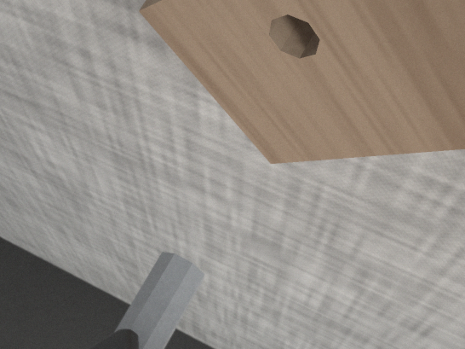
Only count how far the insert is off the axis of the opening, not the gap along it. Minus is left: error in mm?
3.3 mm
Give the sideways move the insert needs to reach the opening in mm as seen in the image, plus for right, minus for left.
-3.3 mm
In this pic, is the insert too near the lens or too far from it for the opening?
Too far
